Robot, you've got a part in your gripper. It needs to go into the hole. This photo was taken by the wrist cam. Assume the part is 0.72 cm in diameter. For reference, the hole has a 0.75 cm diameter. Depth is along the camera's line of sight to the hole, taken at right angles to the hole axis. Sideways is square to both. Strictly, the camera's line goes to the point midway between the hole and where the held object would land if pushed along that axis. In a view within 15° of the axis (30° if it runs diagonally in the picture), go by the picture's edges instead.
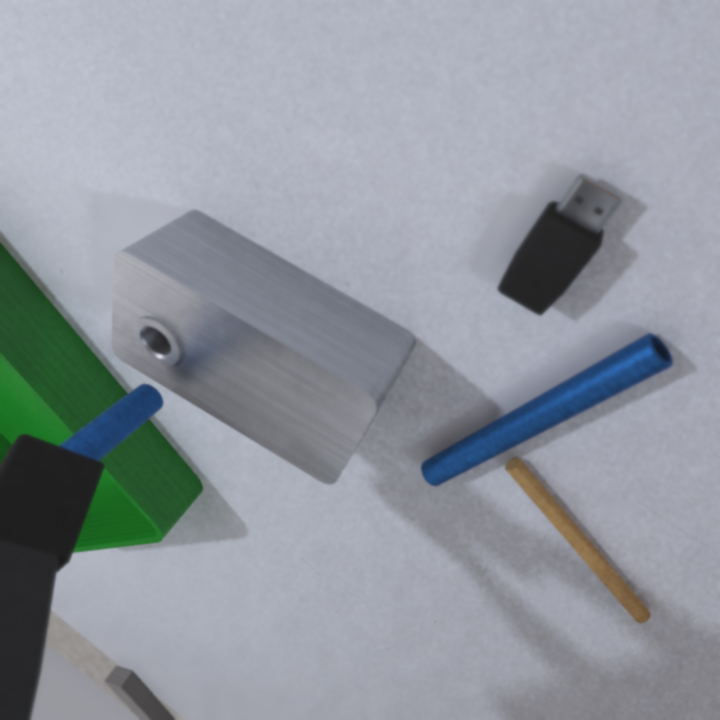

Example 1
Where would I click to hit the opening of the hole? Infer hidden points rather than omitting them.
[155, 342]

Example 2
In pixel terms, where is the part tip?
[150, 397]

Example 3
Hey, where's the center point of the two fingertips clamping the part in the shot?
[44, 473]

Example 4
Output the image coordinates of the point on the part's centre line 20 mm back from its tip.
[86, 447]

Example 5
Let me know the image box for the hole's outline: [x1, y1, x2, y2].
[141, 328, 169, 356]

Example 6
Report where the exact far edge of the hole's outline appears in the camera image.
[148, 349]

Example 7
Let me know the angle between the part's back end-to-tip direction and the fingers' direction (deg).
25.9°

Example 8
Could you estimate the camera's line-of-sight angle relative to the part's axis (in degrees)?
51.0°

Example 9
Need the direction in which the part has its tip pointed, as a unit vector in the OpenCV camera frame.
[0.33, -0.45, 0.83]

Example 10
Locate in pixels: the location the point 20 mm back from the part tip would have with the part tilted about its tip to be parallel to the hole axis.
[84, 455]

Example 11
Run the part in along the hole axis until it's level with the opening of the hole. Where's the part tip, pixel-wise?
[163, 385]

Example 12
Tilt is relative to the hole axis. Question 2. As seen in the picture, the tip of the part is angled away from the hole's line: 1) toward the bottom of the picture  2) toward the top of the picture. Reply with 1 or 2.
1

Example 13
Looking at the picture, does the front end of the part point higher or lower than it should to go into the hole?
lower

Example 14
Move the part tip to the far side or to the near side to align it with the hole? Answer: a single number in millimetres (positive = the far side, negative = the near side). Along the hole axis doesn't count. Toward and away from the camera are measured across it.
-9.5

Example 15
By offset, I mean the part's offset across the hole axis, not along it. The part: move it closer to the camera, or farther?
Closer

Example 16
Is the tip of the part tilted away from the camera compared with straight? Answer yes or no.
yes
